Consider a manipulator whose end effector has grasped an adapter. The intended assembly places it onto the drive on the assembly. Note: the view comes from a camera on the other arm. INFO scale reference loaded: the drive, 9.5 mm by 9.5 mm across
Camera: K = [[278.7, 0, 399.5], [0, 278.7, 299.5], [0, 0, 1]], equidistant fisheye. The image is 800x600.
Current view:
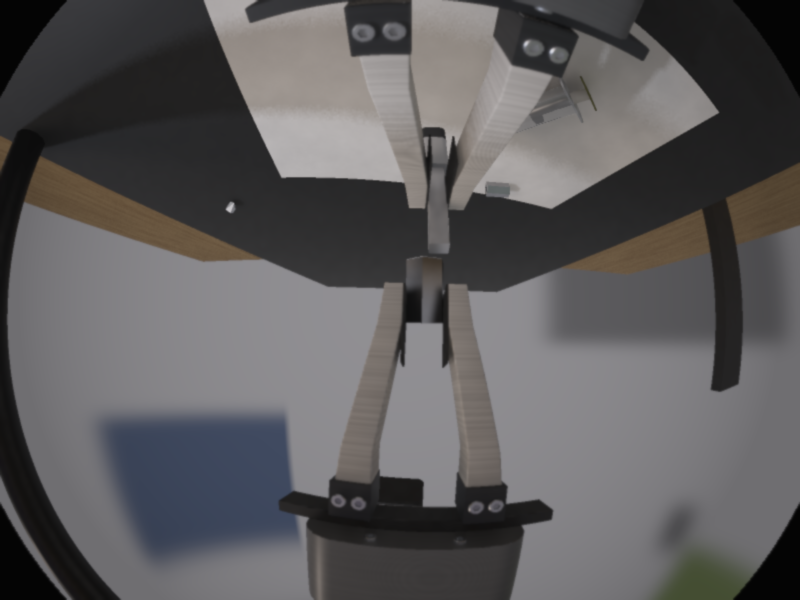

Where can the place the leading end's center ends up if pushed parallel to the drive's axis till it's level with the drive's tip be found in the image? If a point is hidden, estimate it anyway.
(425, 253)
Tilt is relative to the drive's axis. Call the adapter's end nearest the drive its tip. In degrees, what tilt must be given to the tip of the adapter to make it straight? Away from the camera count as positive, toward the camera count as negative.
+14°
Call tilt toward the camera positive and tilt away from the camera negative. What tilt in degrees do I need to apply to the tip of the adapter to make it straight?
-14°
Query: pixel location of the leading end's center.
(425, 260)
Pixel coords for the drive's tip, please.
(438, 248)
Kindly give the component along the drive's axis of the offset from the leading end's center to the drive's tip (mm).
4 mm
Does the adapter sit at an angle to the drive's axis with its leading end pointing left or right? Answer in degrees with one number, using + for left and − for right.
-1
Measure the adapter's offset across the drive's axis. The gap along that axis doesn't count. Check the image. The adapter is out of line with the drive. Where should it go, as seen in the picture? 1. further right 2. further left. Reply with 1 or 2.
1
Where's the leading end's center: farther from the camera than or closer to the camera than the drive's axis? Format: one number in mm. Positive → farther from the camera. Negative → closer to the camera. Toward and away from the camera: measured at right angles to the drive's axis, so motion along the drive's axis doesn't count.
5
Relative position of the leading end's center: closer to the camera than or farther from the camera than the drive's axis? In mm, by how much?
Farther, 5 mm
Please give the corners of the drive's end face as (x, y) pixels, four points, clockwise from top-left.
(429, 243), (450, 243), (448, 253), (428, 253)
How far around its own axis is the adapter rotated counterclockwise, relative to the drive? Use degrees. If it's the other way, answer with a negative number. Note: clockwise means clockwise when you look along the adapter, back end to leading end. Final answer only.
-21
